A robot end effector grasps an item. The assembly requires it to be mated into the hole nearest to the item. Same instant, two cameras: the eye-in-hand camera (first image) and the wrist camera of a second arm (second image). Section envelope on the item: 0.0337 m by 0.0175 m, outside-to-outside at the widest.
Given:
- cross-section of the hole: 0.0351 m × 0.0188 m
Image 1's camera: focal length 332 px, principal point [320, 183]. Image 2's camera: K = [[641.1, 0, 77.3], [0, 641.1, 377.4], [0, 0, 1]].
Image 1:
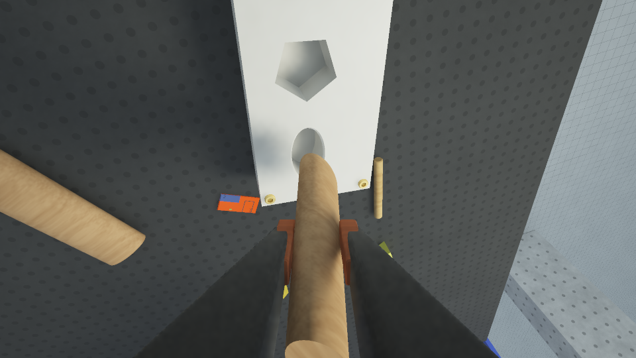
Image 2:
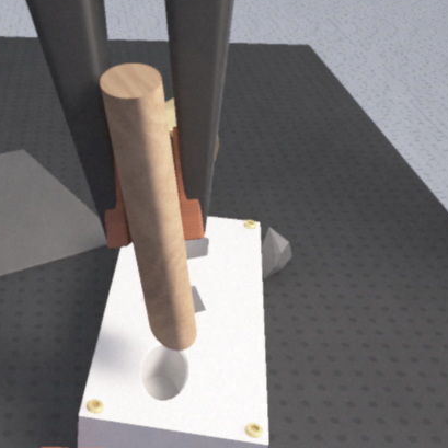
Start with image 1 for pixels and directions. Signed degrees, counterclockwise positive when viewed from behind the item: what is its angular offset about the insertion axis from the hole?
+20

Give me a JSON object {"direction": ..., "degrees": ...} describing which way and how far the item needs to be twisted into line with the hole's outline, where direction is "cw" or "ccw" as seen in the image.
{"direction": "cw", "degrees": 20}

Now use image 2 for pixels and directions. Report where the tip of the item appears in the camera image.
[172, 324]

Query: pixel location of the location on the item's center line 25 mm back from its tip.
[163, 271]

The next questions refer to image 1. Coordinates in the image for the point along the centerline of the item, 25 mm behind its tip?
[318, 211]

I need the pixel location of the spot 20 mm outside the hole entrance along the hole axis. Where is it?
[316, 175]

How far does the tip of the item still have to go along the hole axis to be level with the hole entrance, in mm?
23.8 mm

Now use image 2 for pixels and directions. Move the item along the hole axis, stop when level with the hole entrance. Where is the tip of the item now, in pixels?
[165, 368]

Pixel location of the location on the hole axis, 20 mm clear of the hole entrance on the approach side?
[170, 333]

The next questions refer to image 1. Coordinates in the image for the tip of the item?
[318, 178]

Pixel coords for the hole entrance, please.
[307, 155]

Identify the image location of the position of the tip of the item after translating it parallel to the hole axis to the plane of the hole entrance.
[308, 154]

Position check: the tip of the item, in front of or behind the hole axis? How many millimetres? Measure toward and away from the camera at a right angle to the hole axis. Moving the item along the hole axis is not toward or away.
0.5 mm in front

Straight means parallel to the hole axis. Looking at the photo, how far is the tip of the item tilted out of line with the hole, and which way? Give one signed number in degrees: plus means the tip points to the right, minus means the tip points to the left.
14°

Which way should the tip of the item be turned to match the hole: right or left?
Left

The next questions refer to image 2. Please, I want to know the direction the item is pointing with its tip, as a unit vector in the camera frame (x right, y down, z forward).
[0.23, 0.73, 0.65]

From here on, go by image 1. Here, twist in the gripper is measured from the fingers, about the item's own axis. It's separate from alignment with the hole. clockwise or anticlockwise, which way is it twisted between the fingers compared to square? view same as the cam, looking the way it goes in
anticlockwise

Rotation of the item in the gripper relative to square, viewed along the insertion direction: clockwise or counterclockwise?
Counterclockwise

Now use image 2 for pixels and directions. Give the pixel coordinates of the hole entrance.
[164, 369]
